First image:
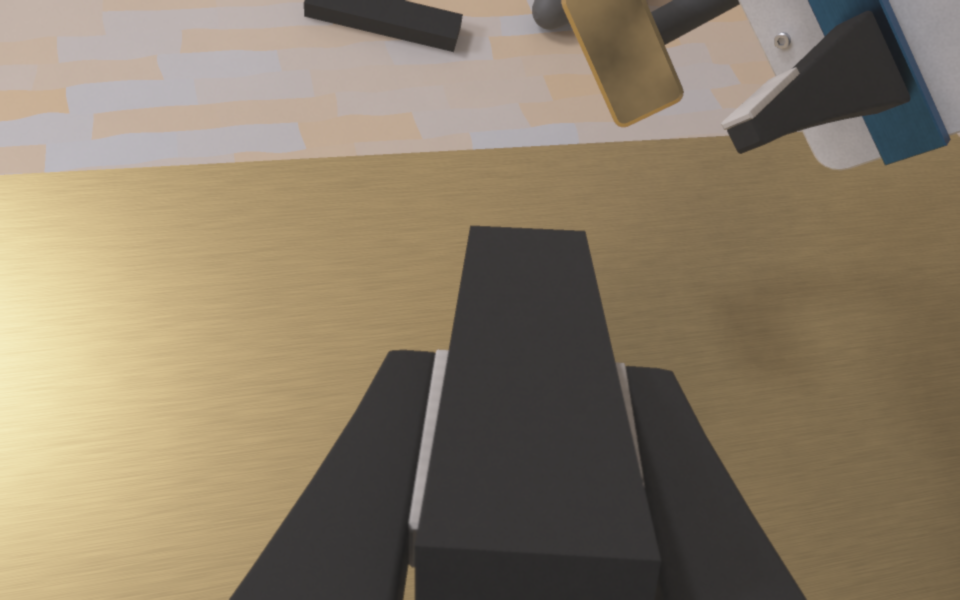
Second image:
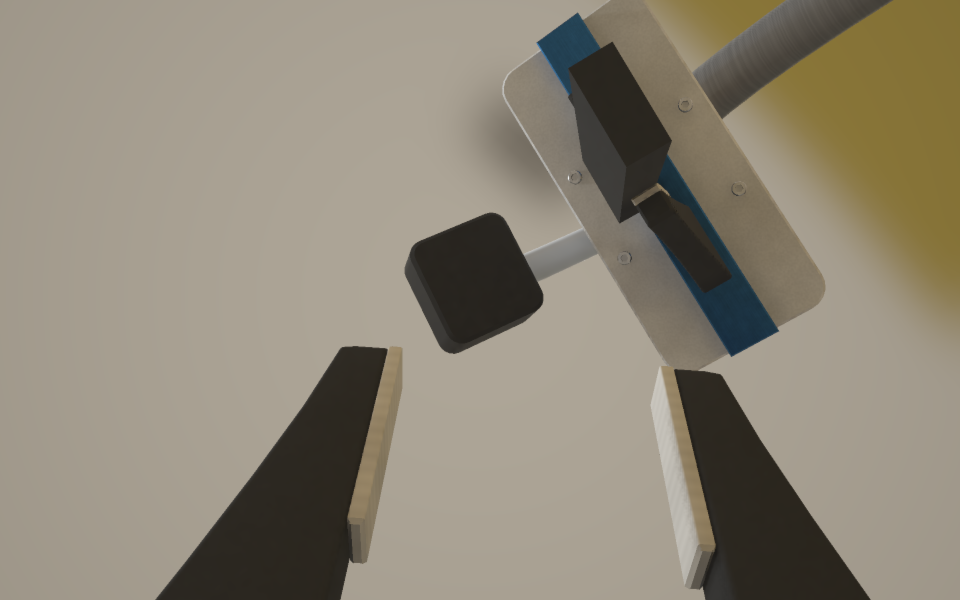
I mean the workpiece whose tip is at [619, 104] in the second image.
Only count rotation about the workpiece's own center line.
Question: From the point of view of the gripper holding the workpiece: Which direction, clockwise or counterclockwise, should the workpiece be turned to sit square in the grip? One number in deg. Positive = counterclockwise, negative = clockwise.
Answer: -1
